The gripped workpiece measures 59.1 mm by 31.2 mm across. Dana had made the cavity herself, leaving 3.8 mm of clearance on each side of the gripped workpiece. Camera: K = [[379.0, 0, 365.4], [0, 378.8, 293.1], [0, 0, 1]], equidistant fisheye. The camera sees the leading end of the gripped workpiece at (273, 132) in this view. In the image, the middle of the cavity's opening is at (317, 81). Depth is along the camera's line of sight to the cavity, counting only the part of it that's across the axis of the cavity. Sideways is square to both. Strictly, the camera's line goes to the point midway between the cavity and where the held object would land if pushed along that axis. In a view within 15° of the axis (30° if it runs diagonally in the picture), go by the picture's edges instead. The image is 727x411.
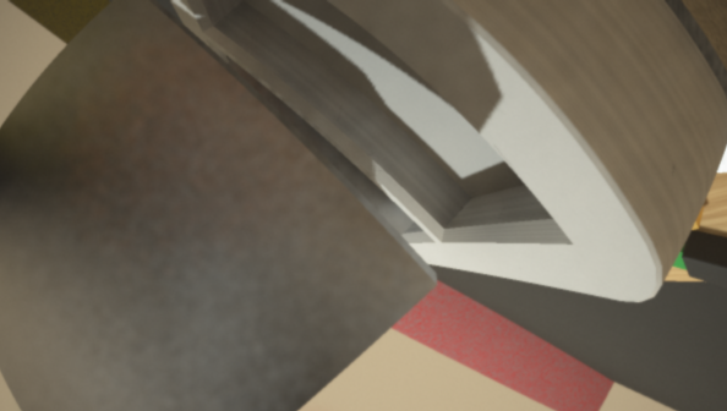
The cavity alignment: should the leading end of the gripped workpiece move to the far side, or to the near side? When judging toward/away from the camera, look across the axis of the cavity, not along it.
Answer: far side

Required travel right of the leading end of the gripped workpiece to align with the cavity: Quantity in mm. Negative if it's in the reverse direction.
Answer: -0.9

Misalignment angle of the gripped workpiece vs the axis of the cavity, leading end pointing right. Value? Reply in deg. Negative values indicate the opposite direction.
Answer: 5

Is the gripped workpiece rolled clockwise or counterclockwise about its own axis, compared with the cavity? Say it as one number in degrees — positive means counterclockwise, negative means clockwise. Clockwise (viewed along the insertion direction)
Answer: 12

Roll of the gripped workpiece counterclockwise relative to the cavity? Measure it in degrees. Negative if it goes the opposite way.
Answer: 12

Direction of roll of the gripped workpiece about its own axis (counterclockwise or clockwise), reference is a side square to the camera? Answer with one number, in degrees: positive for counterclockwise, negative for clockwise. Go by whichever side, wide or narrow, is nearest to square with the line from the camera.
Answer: 29

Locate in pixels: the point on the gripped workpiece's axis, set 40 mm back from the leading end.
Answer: (93, 321)

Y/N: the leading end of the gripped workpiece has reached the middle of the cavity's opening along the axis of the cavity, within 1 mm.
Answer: no

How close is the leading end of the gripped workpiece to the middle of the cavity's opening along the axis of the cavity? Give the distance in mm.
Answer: 10.2 mm

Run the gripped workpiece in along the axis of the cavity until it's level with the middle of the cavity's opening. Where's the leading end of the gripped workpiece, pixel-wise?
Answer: (323, 84)

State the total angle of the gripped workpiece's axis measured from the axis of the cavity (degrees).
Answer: 5°
